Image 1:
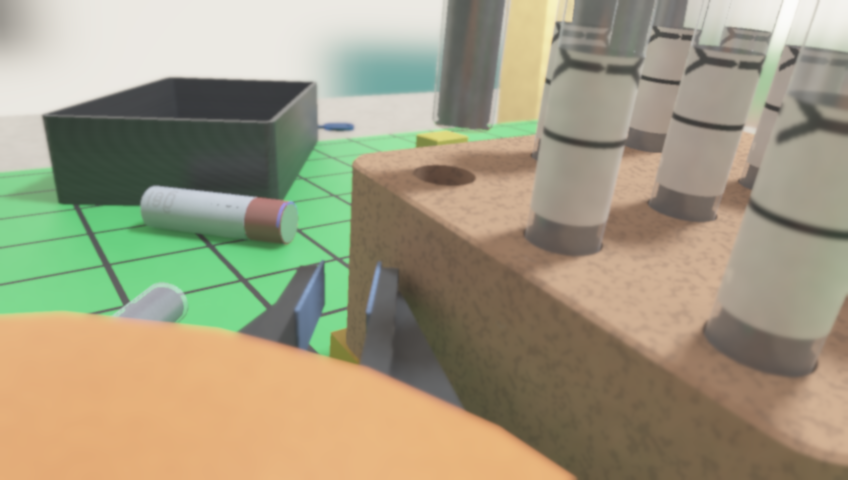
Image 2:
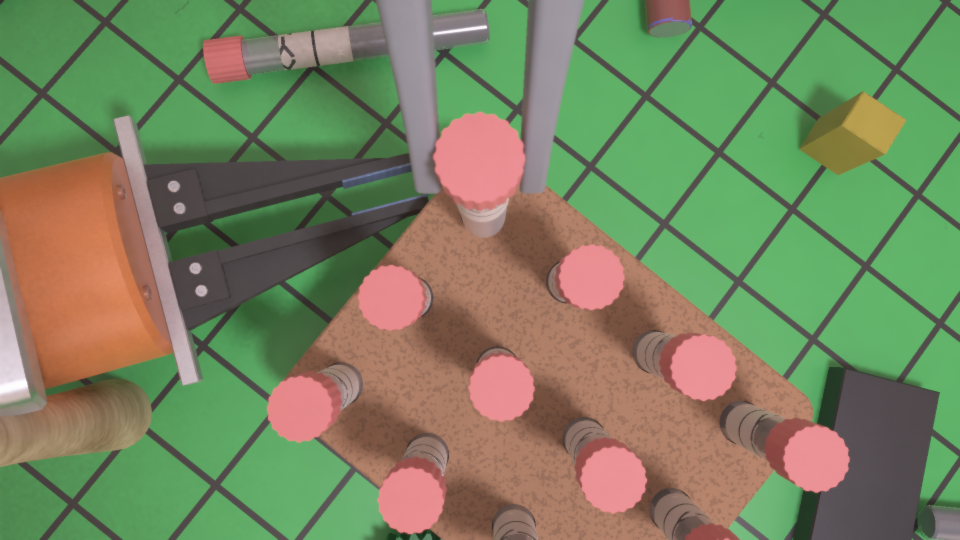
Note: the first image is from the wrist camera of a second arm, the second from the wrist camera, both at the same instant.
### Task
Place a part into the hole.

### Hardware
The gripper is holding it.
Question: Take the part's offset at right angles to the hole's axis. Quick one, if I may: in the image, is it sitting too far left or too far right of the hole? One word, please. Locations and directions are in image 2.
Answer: right
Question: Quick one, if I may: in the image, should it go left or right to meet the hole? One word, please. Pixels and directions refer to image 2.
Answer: left
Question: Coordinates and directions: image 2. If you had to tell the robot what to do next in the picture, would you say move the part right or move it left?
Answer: I'd say move it left.
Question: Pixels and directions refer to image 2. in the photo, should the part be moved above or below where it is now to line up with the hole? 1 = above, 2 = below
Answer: 1
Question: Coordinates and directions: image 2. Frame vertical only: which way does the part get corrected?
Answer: Toward the top
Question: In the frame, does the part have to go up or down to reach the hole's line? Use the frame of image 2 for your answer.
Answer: It has to go up in the frame.
